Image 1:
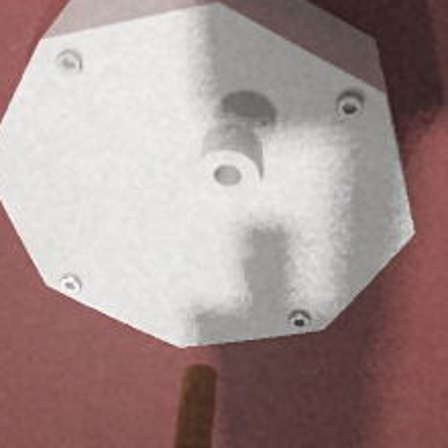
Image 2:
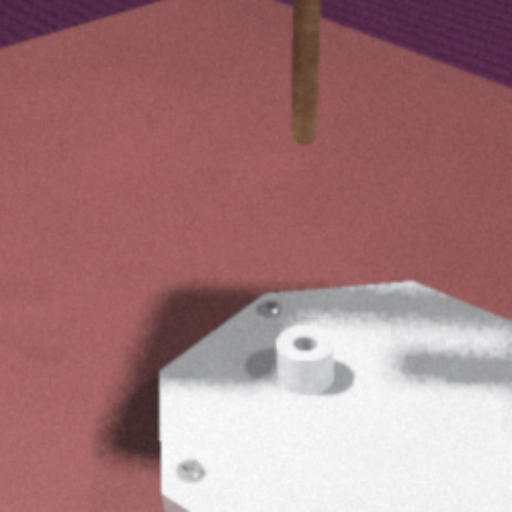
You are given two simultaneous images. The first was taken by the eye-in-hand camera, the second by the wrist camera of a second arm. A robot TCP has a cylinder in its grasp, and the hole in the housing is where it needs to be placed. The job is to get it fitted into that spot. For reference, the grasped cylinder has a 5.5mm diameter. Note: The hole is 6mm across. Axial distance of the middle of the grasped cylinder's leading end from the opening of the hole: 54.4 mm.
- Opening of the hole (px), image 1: (227, 176)
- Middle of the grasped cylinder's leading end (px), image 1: (200, 370)
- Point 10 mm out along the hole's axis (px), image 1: (222, 204)
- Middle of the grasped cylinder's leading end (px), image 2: (303, 141)
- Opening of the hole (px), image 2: (305, 342)
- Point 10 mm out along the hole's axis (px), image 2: (305, 309)
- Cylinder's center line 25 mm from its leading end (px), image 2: (306, 28)
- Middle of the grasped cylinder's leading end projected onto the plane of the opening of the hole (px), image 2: (306, 340)
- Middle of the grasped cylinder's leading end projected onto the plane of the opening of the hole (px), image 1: (231, 177)

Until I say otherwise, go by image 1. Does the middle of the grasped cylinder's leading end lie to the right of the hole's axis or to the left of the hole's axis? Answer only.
Right
